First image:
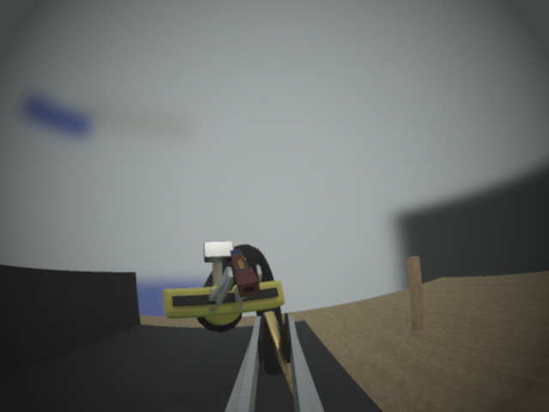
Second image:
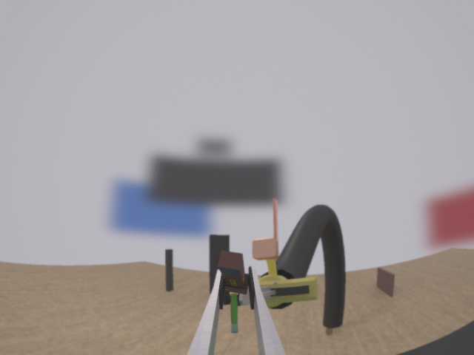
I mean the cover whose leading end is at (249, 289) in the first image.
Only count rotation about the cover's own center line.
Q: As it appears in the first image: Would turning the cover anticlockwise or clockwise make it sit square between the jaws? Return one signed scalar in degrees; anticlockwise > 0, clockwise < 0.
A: -11
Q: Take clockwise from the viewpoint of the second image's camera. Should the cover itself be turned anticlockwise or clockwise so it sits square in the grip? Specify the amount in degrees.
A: anticlockwise, 11°
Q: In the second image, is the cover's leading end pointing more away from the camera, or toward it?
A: away
